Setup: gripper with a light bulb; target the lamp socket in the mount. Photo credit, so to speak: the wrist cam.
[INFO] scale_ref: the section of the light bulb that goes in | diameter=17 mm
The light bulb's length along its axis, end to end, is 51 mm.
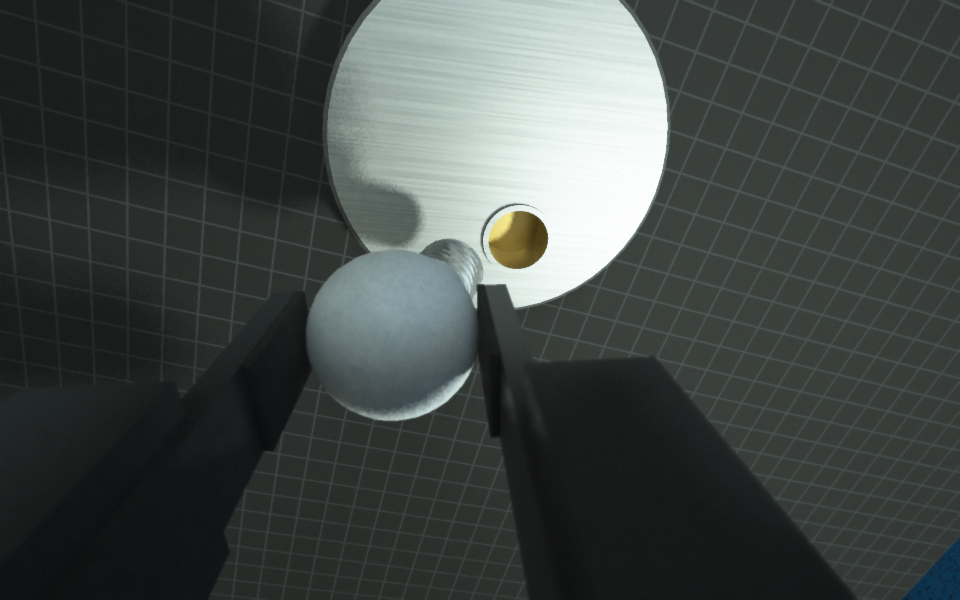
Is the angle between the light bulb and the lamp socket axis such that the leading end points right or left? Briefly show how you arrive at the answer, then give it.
Leading end at [451, 269]
50 mm back along its center line: [358, 375]
If it were straight, that would be at [456, 383]
The difference has a component of 92.2 px left
At about 6.6 px/mm, that's 92.2 / 6.6 = 14.0 mm
Its tail end leans asin(14.0 / 50) = 16° that way, so its leading end points right
So: Right
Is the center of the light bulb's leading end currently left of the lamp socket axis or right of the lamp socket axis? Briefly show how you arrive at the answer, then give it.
Leading end at [451, 269], lamp socket at [518, 240]
Gap along the axis ≈ 24.3 mm
Pushed straight in, it lands at [450, 242]
Its miss has a component of 65.7 px left
Scale that way ≈ 3.36 px/mm
Offset = 65.7 / 3.36 = 19.6 mm
So: Left
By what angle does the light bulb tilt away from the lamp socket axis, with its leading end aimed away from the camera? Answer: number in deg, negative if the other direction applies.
5
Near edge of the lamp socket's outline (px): [511, 212]
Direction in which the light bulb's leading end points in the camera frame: [0.23, -0.38, 0.90]
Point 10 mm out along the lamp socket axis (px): [523, 250]
